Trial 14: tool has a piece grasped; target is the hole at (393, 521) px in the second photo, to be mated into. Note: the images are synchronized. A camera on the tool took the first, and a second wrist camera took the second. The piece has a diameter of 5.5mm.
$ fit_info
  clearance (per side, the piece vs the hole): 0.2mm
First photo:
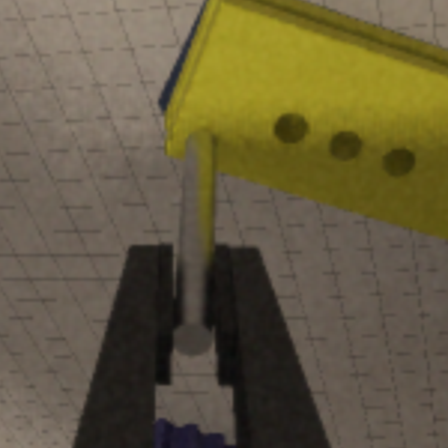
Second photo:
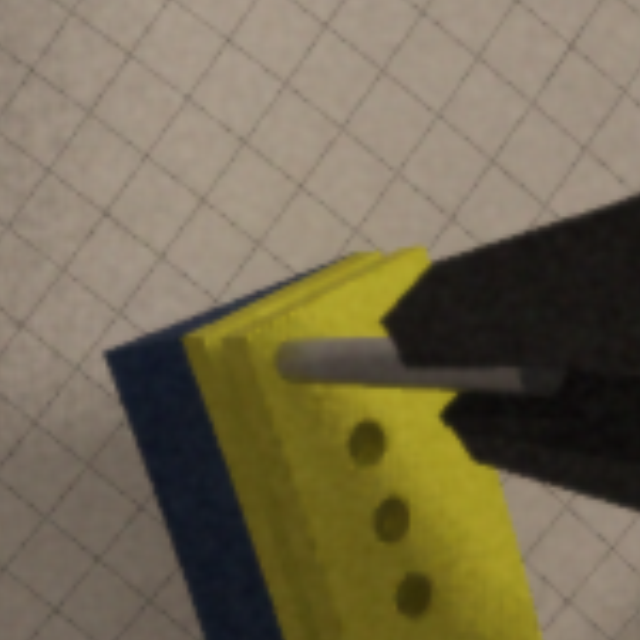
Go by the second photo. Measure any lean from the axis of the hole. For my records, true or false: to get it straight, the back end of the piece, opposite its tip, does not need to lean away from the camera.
False
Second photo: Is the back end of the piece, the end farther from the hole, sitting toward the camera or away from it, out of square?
Toward the camera
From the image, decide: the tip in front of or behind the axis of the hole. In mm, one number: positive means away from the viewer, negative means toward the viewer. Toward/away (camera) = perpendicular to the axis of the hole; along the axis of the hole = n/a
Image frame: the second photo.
-17.9
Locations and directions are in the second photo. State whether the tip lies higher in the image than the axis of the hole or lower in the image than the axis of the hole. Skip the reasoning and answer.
higher
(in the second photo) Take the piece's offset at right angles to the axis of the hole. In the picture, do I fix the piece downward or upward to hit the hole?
Fix it downward in the picture.
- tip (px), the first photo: x=201, y=144
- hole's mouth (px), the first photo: x=346, y=147
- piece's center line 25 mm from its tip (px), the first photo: x=197, y=220
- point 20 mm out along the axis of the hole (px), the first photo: x=363, y=199
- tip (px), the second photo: x=294, y=360
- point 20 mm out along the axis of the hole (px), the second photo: x=482, y=537
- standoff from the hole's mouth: 1.4 mm
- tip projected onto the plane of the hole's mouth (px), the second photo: x=289, y=360
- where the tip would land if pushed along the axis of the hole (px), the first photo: x=201, y=140
